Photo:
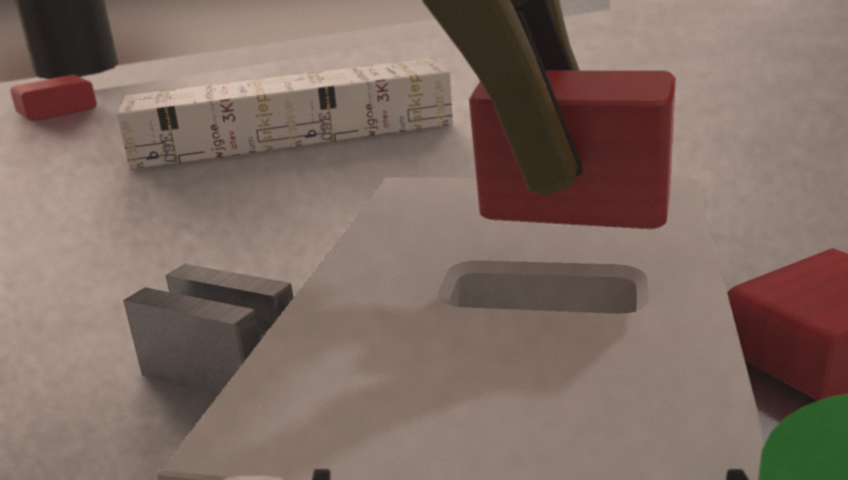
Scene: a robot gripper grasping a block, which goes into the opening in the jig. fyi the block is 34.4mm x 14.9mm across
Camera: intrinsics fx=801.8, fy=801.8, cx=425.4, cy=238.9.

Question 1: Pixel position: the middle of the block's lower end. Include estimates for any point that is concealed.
[573, 206]

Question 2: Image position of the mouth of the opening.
[542, 284]

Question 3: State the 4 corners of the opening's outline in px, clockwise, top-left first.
[459, 263], [636, 269], [638, 309], [444, 301]

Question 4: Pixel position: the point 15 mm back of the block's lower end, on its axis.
[572, 133]

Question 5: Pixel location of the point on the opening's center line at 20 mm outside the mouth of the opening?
[541, 190]

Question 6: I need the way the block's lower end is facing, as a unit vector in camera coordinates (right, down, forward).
[0.12, 0.85, 0.52]

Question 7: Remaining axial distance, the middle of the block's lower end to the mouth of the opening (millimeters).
17 mm

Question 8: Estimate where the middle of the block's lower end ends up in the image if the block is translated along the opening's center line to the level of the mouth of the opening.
[573, 285]

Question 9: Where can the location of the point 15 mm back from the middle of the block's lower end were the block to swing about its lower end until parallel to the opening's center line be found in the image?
[574, 129]

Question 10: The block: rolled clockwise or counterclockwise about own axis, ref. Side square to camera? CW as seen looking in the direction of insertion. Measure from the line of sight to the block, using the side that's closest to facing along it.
clockwise

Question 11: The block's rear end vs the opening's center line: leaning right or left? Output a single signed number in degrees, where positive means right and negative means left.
-1

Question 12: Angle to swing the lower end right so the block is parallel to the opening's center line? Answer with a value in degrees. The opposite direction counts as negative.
-1

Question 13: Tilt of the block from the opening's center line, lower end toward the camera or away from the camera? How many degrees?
8° away

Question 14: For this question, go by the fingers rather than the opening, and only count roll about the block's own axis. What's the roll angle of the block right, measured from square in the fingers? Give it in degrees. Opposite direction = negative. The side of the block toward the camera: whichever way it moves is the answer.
0

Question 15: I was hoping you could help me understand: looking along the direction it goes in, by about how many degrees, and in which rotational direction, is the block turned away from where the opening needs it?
6° clockwise

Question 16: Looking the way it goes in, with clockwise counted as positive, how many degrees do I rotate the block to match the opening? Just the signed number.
-6
